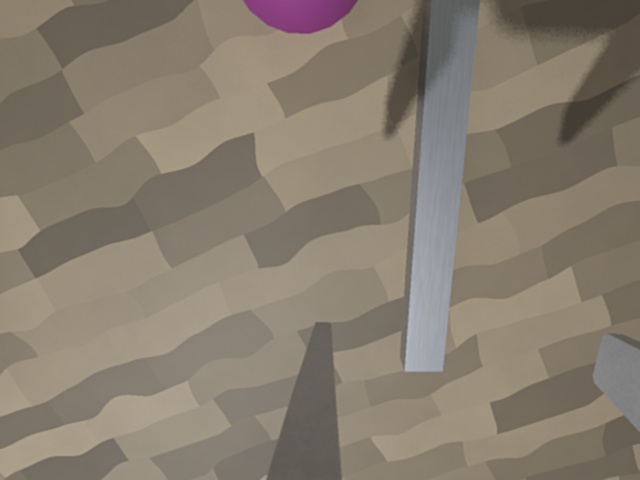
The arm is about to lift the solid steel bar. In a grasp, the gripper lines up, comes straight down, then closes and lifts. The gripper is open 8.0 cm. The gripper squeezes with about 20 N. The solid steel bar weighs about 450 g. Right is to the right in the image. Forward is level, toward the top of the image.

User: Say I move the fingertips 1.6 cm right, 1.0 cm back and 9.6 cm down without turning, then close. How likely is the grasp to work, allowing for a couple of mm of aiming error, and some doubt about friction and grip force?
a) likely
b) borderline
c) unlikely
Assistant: a

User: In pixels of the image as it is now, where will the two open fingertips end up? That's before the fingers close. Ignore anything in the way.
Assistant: (356, 270) and (499, 276)

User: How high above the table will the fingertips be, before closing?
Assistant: 0.4 cm
